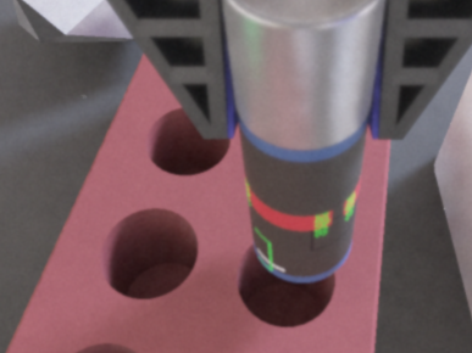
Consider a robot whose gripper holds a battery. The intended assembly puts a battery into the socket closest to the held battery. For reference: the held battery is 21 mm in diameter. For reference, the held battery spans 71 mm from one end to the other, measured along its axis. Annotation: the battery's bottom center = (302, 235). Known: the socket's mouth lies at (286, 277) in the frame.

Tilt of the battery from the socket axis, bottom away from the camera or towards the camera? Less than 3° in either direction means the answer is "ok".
ok
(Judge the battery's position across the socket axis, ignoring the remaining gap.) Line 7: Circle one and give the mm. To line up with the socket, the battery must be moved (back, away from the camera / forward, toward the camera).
Forward, toward the camera, 5 mm
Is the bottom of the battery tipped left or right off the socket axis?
right
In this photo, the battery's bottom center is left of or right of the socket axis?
right
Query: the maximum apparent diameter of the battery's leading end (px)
99
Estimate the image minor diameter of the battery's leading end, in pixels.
90
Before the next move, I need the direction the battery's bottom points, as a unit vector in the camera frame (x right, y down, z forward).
[0.02, 0.67, 0.74]
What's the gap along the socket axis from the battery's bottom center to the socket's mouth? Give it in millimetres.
10 mm
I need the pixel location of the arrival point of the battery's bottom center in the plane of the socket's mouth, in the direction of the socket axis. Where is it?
(300, 255)
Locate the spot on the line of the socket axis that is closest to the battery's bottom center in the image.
(287, 258)
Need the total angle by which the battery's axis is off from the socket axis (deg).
3.3
